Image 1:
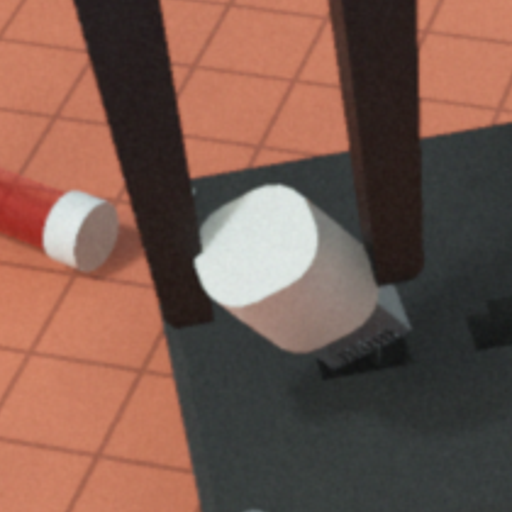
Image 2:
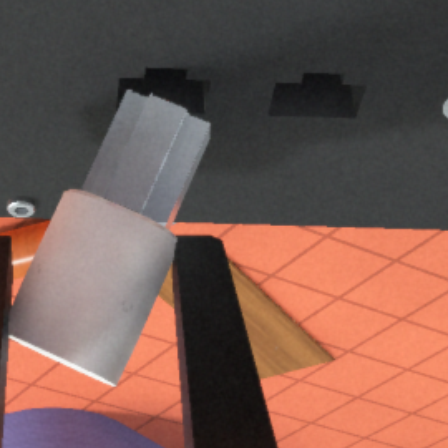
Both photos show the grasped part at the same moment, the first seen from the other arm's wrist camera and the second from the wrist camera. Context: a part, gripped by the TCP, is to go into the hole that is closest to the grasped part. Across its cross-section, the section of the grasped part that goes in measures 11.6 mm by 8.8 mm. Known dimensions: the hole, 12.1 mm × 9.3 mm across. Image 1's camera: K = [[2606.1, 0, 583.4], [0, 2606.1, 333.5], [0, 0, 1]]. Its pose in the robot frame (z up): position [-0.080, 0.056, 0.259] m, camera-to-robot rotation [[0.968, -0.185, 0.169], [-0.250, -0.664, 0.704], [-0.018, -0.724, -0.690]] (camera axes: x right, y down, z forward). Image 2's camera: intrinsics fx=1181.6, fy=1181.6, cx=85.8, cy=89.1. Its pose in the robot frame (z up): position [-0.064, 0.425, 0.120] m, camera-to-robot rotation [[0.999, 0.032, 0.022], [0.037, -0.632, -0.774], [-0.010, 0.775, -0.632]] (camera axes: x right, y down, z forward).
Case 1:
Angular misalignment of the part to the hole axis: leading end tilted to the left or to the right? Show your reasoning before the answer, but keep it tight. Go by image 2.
Leading end at (169, 112)
30 mm back along its center line: (74, 324)
If it were straight, that would be at (178, 318)
The difference has a component of 108.6 px to the left
At about 8.36 px/mm, that's 108.6 / 8.36 = 13.0 mm
Its rear end leans asin(13.0 / 30) = 26° that way, so its leading end points to the right
Answer: right

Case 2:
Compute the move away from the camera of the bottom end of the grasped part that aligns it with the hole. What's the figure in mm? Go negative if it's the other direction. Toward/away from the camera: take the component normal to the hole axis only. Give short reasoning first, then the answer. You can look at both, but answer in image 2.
Image 2: leading end at (169, 112), hole at (162, 95)
Image 1: leading end at (365, 328), hole at (362, 353)
Let g be the gap along the axis, d the offset away from image 2's camera, and s the offset to the right in image 2
s ≈ 0.9 mm
In image 2 it looks 2.2 mm out along the axis: 0.78 g + 0.63 d = 2.2
In image 1 it looks 3.2 mm out along the axis: 0.72 g - 0.67 d + 0.16 s = 3.2
Solving: g = 3.5 mm, d = -0.8 mm
Answer: 0.8

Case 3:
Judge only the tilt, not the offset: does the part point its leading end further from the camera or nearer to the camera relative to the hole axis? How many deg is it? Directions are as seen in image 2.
21° nearer

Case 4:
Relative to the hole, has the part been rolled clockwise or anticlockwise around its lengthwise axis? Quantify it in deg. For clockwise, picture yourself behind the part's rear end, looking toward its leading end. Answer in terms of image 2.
3° anticlockwise
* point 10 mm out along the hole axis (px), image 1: (356, 298)
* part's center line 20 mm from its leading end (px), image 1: (304, 282)
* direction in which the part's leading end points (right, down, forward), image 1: [0.30, 0.28, 0.91]
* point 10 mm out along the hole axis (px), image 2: (165, 156)
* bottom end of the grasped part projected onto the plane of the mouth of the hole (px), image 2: (168, 91)
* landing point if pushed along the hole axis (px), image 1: (367, 348)
